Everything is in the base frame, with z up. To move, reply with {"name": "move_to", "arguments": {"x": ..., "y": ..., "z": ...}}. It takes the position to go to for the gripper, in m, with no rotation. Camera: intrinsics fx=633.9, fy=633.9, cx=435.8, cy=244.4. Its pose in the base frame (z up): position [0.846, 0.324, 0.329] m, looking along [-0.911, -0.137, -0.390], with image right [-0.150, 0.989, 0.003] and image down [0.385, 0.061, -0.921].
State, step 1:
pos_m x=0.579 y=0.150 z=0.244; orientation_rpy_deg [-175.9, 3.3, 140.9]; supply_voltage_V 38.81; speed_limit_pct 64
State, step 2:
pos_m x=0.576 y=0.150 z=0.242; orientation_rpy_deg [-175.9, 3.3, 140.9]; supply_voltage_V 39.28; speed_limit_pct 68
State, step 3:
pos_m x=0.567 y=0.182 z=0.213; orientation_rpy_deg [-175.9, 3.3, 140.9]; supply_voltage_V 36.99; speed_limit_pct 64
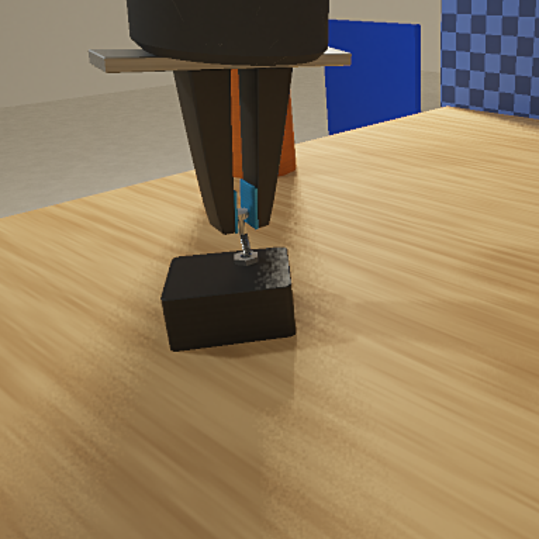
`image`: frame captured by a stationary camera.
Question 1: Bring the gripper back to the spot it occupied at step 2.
{"name": "move_to", "arguments": {"x": 0.576, "y": 0.150, "z": 0.242}}
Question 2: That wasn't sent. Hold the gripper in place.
{"name": "move_to", "arguments": {"x": 0.567, "y": 0.182, "z": 0.213}}
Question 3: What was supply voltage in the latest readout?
36.99 V
